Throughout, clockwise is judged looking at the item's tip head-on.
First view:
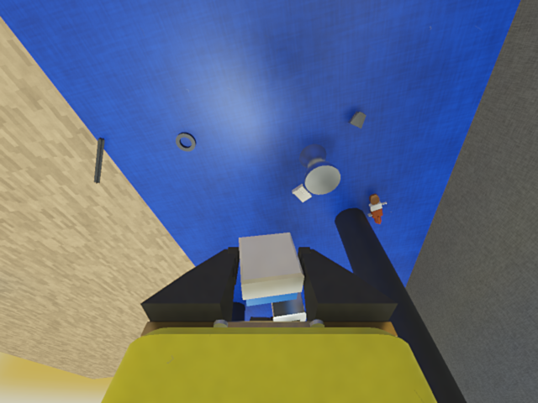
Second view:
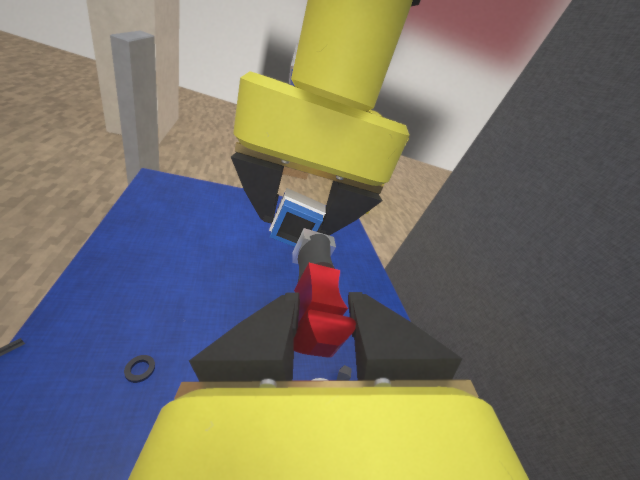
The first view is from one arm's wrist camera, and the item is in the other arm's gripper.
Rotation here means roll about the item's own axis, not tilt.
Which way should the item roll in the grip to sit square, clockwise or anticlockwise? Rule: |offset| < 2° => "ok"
clockwise
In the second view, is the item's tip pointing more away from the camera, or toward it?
away
